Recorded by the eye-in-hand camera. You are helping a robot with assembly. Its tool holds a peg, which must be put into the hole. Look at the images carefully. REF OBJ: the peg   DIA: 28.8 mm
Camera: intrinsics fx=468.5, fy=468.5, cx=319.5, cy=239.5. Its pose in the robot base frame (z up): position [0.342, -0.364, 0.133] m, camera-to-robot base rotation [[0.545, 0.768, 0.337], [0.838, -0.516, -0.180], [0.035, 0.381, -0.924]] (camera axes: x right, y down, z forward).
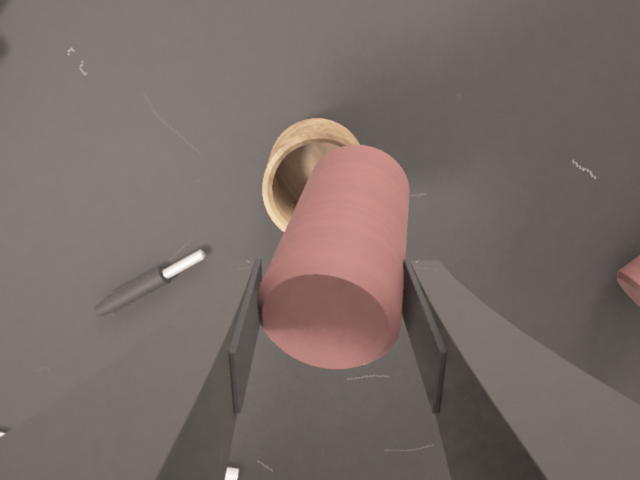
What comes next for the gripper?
Tilt the peg's rear end 15.4 degrees right and 8.6 degrees towards the camera, pivoting on its tip. Move the peg 11 mm left. Then guide it straight in.

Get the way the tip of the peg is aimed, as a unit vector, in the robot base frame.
[-0.05, 0.30, -0.95]

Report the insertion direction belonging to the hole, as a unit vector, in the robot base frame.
[0.00, 0.00, -1.00]

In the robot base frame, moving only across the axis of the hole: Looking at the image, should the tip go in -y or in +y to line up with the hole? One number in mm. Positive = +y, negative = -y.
-11
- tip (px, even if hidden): (358, 189)
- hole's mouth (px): (319, 191)
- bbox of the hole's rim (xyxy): [271, 143, 366, 235]
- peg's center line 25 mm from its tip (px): (346, 237)
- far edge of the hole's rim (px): (331, 233)
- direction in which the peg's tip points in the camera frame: [0.19, -0.56, 0.81]
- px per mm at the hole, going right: 3.3
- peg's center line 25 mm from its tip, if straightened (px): (370, 218)
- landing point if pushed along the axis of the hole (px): (355, 181)
